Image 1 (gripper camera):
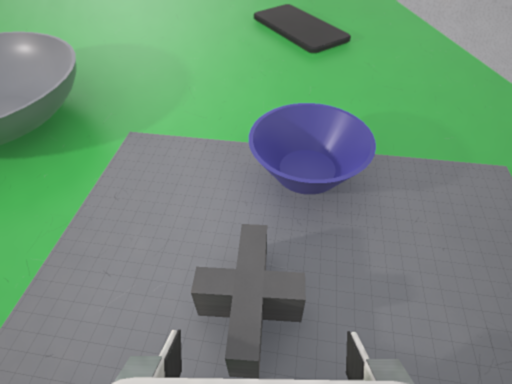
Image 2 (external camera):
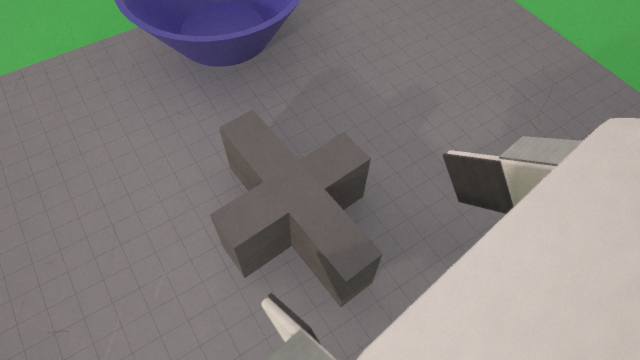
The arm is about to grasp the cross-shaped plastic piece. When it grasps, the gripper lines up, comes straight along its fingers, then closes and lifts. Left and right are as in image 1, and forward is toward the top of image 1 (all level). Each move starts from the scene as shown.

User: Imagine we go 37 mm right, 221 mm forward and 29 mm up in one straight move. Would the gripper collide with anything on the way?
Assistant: Yes.

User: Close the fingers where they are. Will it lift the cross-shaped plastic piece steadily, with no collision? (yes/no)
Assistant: yes

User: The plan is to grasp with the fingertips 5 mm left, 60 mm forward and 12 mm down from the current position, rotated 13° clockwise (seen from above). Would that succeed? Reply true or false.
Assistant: true

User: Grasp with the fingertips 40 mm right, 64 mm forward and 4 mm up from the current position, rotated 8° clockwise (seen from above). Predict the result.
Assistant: A finger hits the cross-shaped plastic piece on the way in.

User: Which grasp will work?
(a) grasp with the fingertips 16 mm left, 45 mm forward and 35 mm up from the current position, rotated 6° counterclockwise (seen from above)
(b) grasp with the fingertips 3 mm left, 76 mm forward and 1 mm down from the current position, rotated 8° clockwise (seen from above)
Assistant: (b)

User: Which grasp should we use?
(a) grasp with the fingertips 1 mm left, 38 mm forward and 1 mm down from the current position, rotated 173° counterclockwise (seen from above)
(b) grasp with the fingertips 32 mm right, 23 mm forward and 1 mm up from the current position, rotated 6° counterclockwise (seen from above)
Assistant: (a)

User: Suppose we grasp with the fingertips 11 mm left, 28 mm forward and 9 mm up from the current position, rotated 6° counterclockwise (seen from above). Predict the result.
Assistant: It's held firmly, and lifts cleanly.

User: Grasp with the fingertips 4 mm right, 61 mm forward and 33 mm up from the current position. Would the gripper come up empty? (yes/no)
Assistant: yes

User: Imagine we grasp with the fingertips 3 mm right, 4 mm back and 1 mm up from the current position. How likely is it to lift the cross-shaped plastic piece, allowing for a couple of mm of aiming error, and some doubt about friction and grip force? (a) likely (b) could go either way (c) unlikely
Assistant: b

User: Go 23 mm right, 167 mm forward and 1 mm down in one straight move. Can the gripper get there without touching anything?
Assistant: No.
